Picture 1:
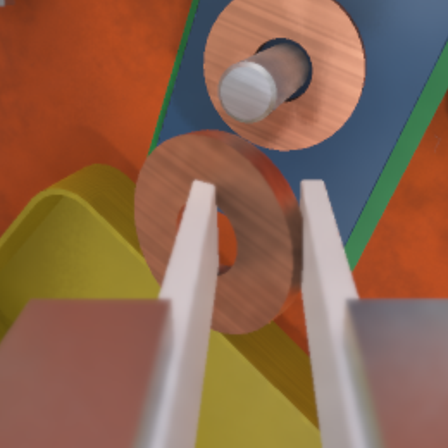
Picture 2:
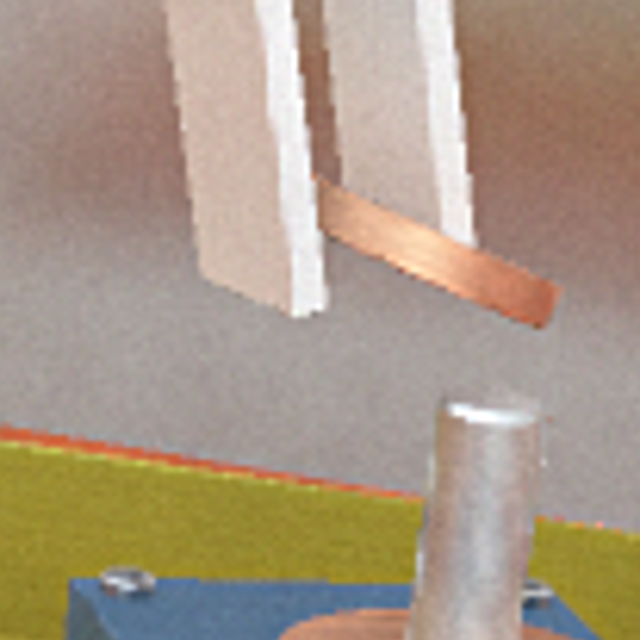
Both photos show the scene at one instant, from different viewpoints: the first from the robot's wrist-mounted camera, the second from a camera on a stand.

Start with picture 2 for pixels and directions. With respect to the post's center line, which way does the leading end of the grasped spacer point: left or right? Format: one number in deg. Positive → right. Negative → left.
-17.3

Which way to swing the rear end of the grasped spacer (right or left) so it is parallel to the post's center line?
Left

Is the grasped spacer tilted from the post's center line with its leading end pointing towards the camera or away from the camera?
Towards

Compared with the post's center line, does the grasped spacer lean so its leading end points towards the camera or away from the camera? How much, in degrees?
Towards, 12.7 degrees

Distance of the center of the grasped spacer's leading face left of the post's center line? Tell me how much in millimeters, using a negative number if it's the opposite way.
14.3

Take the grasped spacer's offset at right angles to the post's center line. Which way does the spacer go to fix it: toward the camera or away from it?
Toward the camera, 20.9 mm.

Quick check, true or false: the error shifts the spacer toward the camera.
False
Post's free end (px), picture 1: (245, 93)
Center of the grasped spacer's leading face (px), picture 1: (223, 229)
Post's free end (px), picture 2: (494, 400)
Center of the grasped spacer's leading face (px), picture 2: (379, 257)
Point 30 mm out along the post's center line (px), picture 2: (531, 125)
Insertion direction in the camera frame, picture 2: [-0.10, 0.93, 0.34]
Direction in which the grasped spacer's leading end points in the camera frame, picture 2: [-0.41, 0.90, 0.14]
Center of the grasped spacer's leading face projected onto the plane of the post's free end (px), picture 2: (370, 336)
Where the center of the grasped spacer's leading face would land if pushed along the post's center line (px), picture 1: (236, 212)
